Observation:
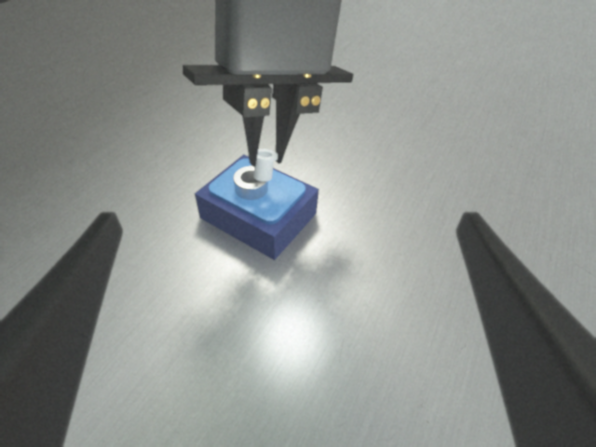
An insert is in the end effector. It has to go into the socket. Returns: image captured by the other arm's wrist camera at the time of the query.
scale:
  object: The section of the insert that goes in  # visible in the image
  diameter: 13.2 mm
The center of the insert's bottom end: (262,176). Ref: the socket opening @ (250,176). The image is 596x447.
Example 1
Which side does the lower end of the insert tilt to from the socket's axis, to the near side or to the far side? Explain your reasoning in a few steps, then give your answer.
If it were straight, the insert would be seen about 49° from end-on
It's seen about 63° from end-on
Its tail end leans 63 - 49 = 14° to the far side, so its lower end points to the near side
=> Near side

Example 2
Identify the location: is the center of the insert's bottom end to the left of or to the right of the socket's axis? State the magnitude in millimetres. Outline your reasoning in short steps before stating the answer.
Lower end at (262,176), socket at (250,176)
Gap along the axis ≈ 2.9 mm
Pushed straight in, it lands at (262,180)
Its miss has a component of 12.0 px right
Scale that way ≈ 1.39 px/mm
Offset = 12.0 / 1.39 = 8.6 mm
=> Right, 8.6 mm

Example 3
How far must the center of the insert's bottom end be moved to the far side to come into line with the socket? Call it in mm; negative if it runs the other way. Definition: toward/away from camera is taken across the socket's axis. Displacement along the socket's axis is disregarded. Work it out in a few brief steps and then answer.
Lower end at (262,176), socket at (250,176)
Gap along the axis ≈ 2.9 mm
Pushed straight in, it lands at (262,180)
Its miss has a component of 3.6 px to the near side
Scale that way ≈ 0.92 px/mm
Offset = 3.6 / 0.92 = 3.9 mm
=> +3.9

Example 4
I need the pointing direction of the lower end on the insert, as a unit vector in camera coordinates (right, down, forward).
[-0.11, 0.84, 0.53]

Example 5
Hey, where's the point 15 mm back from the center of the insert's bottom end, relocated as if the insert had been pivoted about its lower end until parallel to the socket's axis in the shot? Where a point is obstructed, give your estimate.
(262,160)
